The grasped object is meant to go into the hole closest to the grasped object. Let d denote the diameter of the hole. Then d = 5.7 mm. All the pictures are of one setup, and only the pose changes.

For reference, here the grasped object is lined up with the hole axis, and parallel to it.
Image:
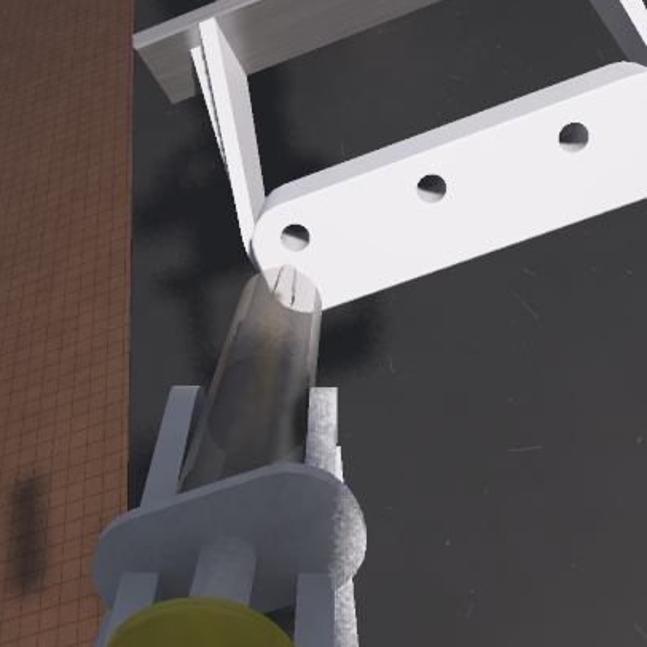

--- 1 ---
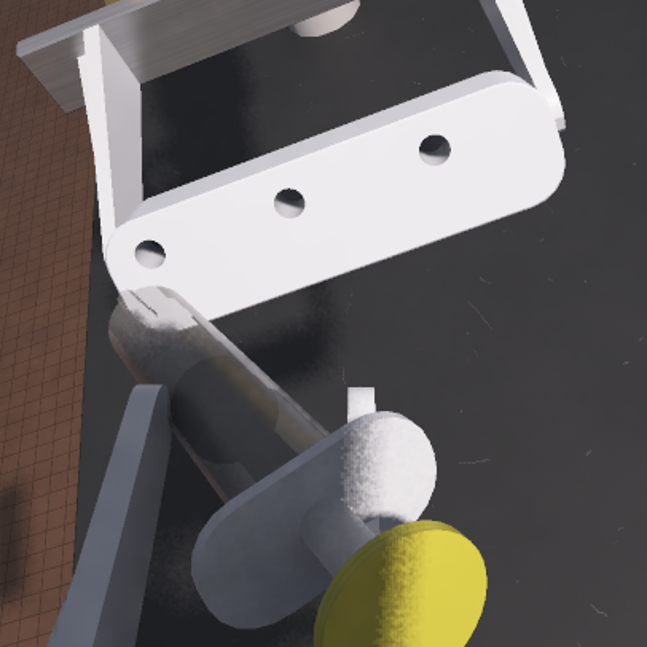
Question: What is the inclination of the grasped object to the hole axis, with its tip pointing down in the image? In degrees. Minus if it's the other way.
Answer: 3

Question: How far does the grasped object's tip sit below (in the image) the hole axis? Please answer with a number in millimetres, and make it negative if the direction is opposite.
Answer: 1.7

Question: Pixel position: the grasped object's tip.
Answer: [126, 298]

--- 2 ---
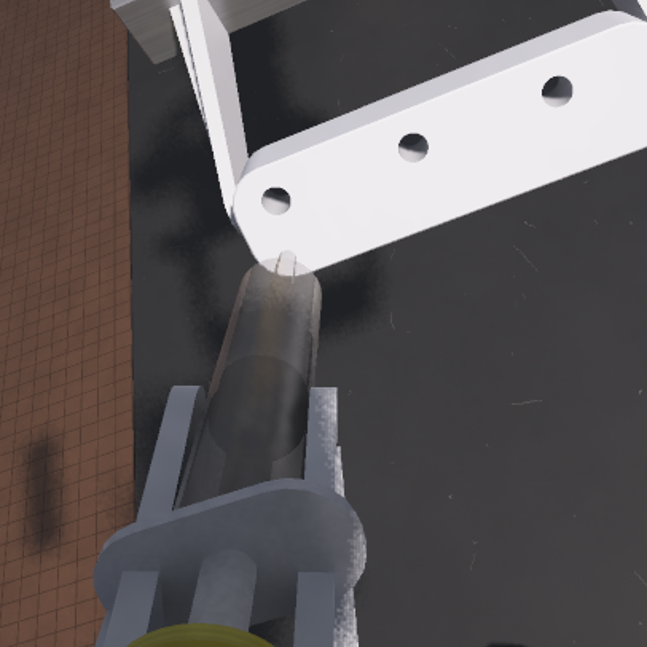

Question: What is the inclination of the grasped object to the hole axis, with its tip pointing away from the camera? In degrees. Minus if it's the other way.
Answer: 0

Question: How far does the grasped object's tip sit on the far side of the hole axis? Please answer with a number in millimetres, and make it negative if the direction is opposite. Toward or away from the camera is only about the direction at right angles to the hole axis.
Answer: 2.8

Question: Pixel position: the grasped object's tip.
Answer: [287, 258]

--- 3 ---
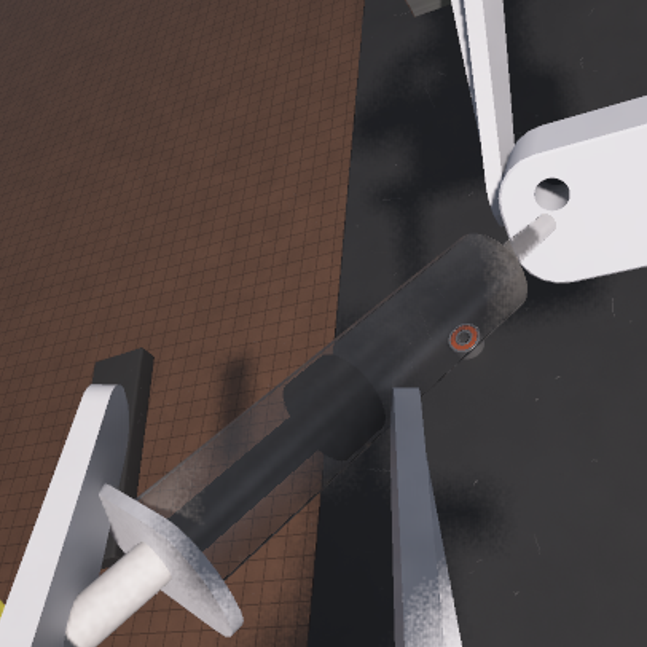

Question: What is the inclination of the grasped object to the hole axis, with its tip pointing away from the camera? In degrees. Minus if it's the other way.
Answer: -15

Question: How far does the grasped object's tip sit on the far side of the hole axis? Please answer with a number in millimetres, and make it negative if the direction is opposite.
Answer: 0.5

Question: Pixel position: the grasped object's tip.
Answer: [547, 222]

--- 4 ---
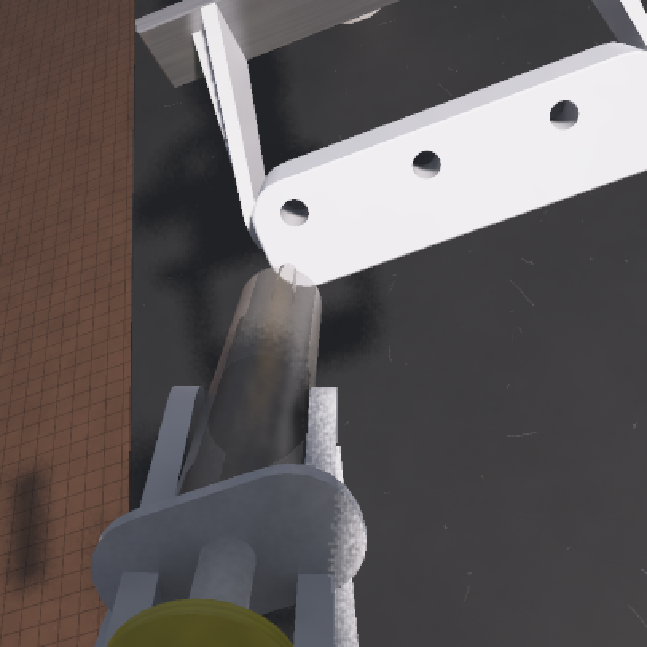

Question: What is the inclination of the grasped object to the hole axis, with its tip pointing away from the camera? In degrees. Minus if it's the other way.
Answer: 0

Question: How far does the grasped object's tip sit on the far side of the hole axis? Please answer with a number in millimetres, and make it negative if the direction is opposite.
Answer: 2.5

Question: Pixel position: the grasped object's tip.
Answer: [288, 271]

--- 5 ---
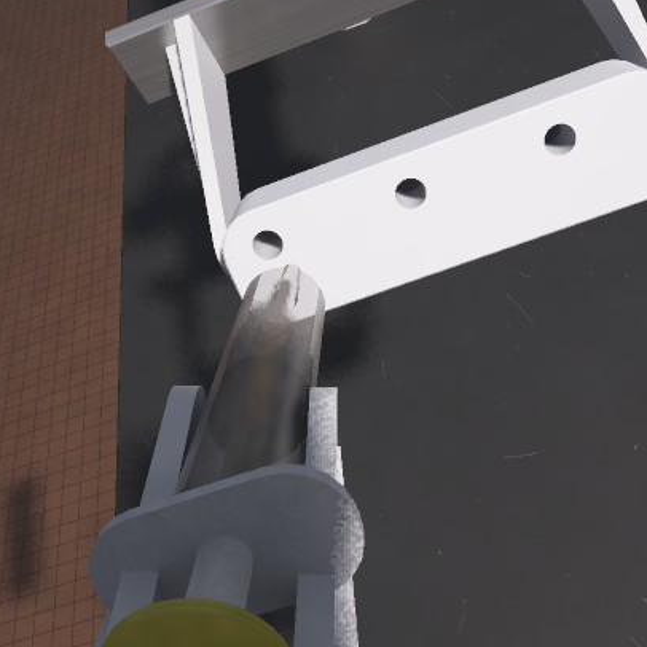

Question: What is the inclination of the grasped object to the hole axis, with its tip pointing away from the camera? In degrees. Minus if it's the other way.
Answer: 0

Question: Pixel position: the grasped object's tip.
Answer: [292, 271]

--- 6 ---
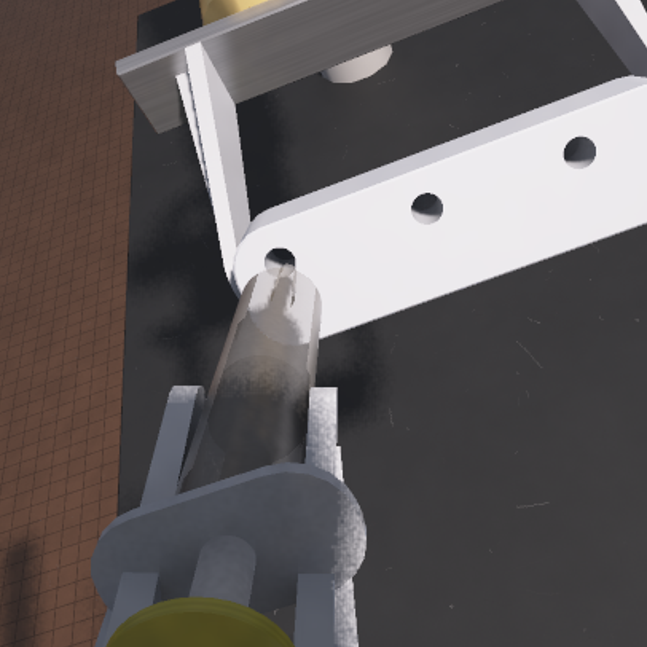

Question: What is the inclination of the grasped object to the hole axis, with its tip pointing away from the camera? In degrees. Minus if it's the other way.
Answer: -4

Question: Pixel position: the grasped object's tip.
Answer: [288, 272]

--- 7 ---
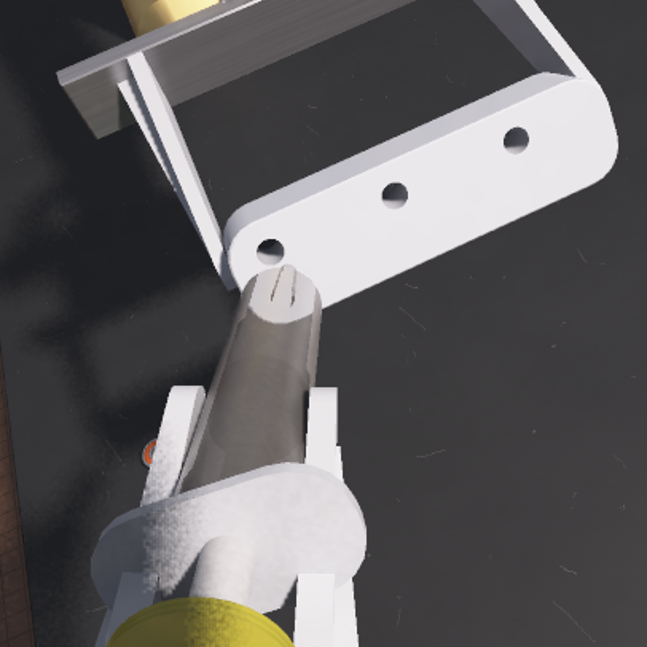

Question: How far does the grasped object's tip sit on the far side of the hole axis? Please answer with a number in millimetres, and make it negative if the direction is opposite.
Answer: -3.7

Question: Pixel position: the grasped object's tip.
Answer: [288, 272]
